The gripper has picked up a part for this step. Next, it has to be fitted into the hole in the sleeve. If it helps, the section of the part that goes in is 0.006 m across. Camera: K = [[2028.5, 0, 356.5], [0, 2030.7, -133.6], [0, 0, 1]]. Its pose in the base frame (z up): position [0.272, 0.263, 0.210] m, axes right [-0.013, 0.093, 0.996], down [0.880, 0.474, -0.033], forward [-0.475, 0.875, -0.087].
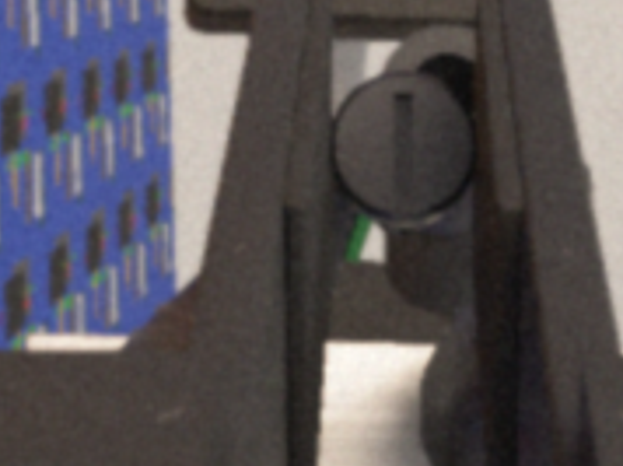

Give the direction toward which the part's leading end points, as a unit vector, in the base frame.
[-0.21, 0.97, -0.08]

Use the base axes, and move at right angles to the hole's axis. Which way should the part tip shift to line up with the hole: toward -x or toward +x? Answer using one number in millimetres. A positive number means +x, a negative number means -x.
-14.4

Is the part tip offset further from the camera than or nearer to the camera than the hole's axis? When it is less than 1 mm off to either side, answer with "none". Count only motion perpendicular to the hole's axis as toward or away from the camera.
nearer

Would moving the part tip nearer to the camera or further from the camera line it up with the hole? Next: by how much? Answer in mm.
further, 14.5 mm

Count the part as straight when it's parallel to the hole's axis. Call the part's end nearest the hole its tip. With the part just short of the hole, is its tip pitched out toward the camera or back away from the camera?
Back away from the camera

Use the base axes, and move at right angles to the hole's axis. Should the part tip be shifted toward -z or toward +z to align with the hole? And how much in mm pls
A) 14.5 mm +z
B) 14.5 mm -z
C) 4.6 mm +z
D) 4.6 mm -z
C

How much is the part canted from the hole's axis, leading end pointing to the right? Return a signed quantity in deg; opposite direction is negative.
-1

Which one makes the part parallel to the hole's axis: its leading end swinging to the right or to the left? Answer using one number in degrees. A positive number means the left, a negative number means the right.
-1

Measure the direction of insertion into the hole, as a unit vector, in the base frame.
[0.02, 1.00, -0.07]

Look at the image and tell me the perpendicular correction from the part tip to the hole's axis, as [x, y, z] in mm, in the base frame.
[-14.4, 0.6, 4.6]

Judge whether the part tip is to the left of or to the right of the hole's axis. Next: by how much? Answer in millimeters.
left, 4.2 mm

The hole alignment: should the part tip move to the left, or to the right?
right

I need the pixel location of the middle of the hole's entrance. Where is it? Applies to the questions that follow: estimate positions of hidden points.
(447, 87)

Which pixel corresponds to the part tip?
(400, 205)

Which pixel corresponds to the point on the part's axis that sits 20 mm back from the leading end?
(401, 176)

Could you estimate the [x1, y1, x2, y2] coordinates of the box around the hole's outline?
[409, 52, 485, 122]

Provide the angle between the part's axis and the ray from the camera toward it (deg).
7°

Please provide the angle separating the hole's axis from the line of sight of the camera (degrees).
23°

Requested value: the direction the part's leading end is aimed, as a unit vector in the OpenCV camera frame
[0.01, 0.28, 0.96]

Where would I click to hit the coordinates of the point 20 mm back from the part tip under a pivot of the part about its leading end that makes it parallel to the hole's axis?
(400, 123)

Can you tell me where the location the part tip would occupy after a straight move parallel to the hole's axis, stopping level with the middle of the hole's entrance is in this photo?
(400, 226)
